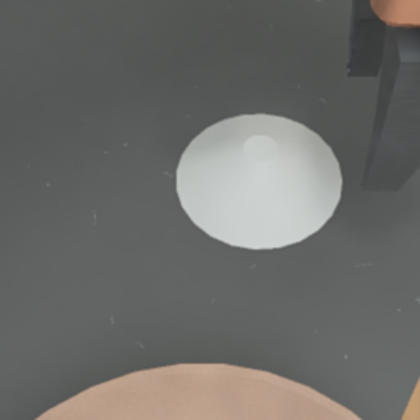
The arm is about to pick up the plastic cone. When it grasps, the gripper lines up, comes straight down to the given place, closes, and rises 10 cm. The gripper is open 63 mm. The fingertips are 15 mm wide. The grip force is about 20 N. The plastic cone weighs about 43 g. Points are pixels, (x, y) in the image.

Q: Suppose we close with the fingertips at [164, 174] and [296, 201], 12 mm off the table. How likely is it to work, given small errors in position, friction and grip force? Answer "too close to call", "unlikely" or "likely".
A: unlikely
